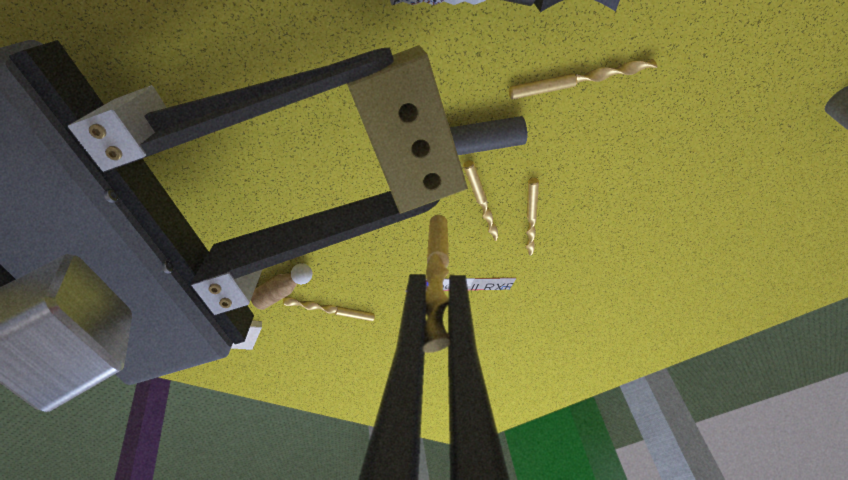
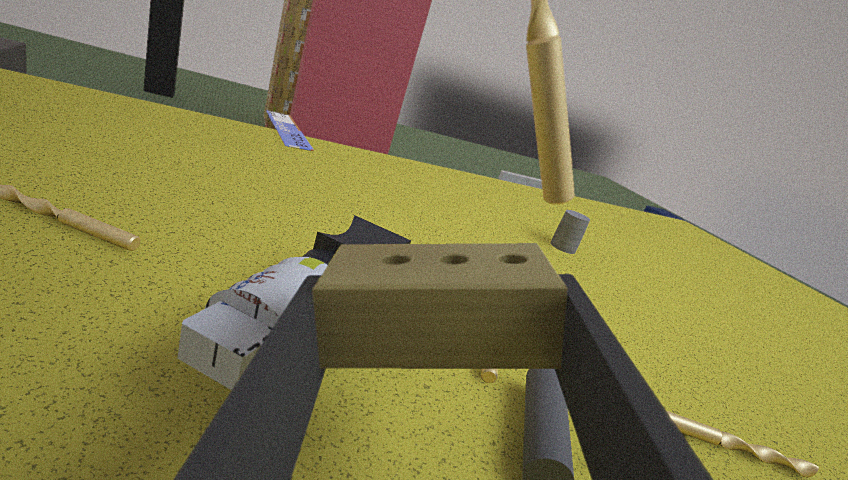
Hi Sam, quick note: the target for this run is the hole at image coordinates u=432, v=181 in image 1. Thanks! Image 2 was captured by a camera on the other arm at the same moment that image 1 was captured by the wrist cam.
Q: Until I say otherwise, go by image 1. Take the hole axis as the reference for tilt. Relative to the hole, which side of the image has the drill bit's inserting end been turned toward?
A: Right
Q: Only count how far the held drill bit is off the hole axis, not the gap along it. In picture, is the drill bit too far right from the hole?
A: No
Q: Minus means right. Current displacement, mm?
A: 3.3 mm
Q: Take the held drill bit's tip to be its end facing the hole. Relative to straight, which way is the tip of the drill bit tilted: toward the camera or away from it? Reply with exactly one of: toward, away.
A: away
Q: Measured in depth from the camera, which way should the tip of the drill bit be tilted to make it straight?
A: Toward the camera
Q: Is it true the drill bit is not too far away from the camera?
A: No
